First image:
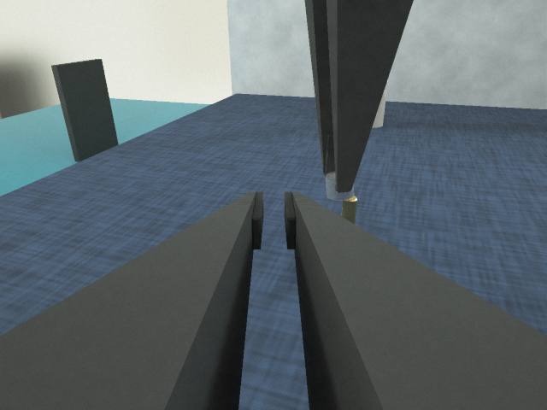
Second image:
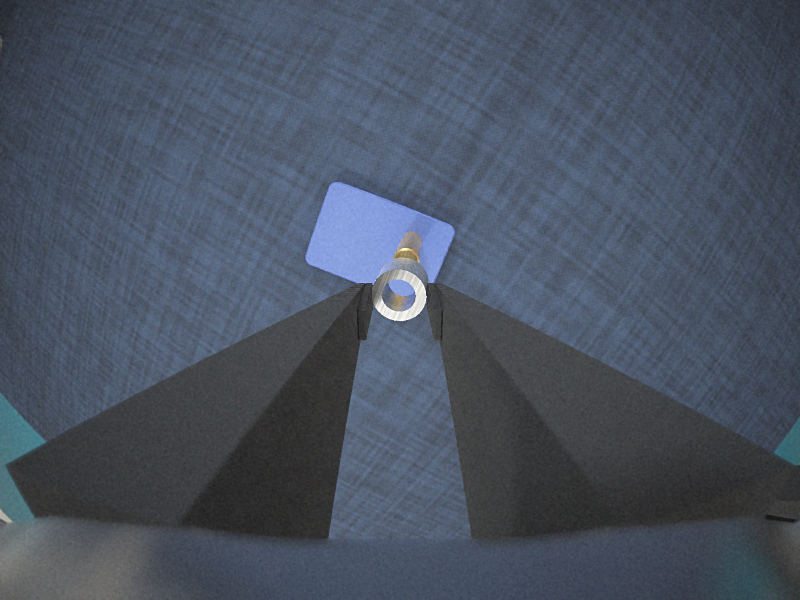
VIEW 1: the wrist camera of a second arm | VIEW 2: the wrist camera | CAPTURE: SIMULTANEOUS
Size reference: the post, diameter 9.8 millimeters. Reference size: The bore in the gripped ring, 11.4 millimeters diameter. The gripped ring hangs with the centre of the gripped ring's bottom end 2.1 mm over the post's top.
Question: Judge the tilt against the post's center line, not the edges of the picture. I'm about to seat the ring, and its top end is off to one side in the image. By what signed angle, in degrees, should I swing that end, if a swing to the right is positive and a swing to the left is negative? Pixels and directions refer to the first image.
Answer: 7°
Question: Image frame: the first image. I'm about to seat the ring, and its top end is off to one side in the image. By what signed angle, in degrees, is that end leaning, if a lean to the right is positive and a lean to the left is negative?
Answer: -7°
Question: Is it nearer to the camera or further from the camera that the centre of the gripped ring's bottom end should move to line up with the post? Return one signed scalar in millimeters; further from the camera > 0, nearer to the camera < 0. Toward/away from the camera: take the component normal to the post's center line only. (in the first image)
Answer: 2.2
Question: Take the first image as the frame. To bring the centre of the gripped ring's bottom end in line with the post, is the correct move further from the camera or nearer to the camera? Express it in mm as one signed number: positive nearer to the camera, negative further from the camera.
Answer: -2.2
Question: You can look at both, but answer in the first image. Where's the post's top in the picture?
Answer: (350, 197)
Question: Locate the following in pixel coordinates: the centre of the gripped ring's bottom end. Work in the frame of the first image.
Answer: (340, 195)
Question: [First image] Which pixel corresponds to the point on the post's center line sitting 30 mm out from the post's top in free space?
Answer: (353, 155)
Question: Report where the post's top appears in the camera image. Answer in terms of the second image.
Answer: (405, 261)
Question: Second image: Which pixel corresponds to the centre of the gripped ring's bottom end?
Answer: (403, 281)
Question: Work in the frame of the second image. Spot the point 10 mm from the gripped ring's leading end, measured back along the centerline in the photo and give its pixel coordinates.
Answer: (400, 291)
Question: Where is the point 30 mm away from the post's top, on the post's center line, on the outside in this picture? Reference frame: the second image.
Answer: (400, 280)
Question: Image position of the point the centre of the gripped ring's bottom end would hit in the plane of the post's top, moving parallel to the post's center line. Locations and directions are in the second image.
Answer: (404, 280)
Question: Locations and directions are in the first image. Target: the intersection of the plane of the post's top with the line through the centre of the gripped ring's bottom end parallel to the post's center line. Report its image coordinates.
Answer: (340, 198)
